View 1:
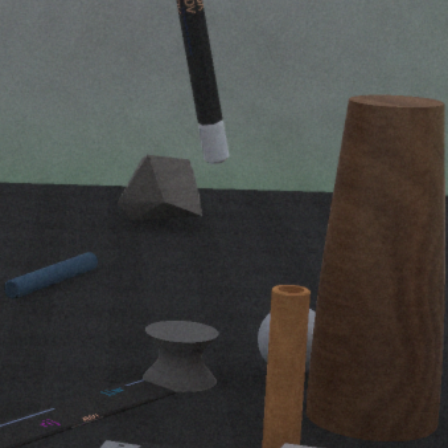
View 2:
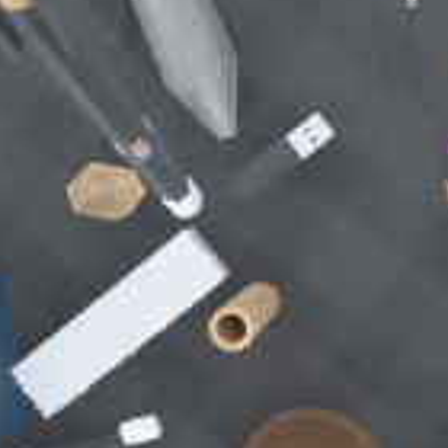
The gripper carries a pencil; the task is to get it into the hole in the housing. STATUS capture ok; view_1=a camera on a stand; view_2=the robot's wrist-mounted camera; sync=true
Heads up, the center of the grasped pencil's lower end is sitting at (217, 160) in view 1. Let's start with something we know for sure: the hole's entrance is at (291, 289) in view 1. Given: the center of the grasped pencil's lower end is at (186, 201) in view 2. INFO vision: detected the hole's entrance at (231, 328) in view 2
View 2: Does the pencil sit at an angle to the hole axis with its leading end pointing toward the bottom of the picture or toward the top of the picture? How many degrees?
16 deg down
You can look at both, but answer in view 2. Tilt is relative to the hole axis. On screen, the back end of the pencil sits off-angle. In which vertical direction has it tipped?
Up
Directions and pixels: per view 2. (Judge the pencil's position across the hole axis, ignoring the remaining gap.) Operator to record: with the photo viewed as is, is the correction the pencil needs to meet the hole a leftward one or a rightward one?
Rightward
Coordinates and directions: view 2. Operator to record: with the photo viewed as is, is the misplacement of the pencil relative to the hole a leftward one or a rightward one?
Leftward
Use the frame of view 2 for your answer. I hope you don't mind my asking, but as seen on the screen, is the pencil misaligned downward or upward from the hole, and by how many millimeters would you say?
Upward, 33.6 mm
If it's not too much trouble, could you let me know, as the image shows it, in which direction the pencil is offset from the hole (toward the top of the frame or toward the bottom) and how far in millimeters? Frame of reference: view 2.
Toward the top of the frame, 33.6 mm
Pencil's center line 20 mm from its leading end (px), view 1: (205, 93)
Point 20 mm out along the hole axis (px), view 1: (295, 224)
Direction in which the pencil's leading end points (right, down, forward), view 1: [0.22, 0.91, 0.35]
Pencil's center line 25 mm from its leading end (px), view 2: (161, 170)
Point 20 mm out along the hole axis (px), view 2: (217, 341)
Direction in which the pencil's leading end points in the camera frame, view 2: [0.01, 0.41, 0.91]
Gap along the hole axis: 4.26 cm
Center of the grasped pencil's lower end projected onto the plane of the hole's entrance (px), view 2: (220, 196)
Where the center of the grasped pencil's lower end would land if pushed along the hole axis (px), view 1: (209, 306)
